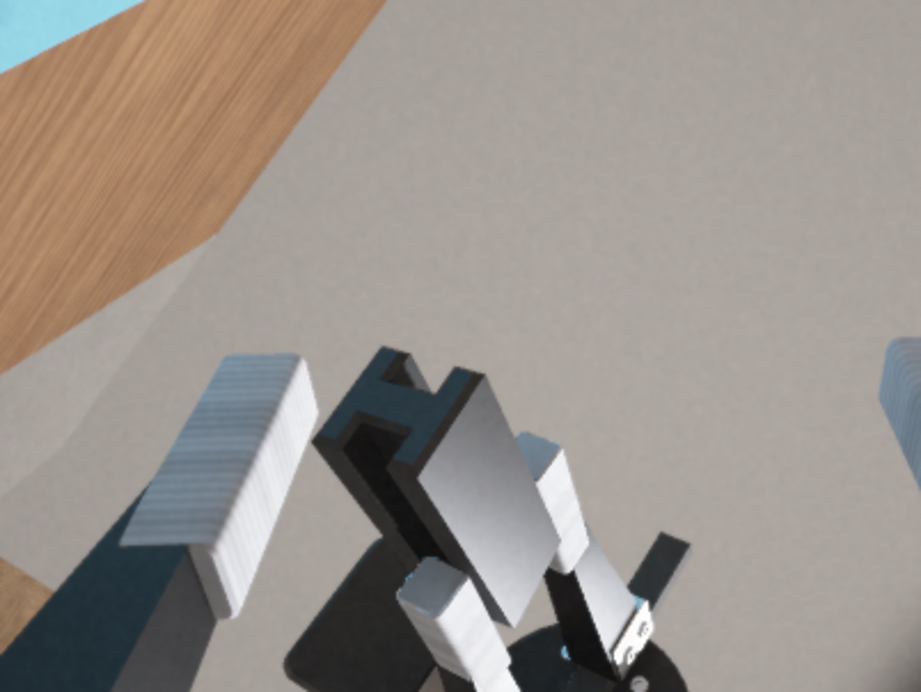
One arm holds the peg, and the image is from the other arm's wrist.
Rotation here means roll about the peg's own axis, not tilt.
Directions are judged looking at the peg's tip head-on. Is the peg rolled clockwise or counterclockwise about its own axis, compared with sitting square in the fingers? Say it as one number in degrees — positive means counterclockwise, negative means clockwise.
4
